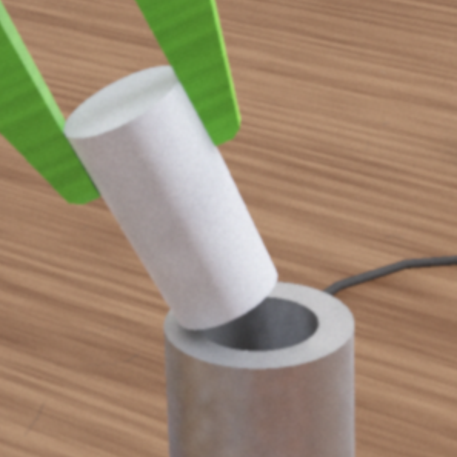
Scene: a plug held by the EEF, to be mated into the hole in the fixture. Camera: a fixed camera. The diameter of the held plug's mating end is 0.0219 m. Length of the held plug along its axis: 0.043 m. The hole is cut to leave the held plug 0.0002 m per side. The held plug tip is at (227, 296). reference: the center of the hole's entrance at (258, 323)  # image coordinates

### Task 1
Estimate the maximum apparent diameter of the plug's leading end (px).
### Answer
109 px
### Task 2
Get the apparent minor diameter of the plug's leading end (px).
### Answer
44 px
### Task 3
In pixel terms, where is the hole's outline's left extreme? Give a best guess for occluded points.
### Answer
(198, 324)
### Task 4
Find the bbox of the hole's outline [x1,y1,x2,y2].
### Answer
[198, 296, 319, 351]
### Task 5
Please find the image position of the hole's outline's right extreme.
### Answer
(319, 322)
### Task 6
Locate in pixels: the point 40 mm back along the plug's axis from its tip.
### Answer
(129, 116)
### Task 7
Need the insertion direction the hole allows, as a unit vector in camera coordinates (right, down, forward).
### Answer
[0.06, 0.92, 0.39]
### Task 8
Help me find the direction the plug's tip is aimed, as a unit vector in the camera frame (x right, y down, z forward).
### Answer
[0.47, 0.83, 0.31]
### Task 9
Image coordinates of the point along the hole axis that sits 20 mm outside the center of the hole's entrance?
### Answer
(256, 224)
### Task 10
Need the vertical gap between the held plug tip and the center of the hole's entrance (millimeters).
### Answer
4.3 mm
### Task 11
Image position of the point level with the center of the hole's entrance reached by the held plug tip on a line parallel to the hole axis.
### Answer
(227, 317)
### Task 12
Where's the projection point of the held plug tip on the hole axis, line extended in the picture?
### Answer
(258, 302)
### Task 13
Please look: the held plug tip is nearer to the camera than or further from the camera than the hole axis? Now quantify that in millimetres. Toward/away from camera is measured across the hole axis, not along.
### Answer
further, 2.4 mm
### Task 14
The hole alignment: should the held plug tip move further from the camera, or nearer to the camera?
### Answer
nearer
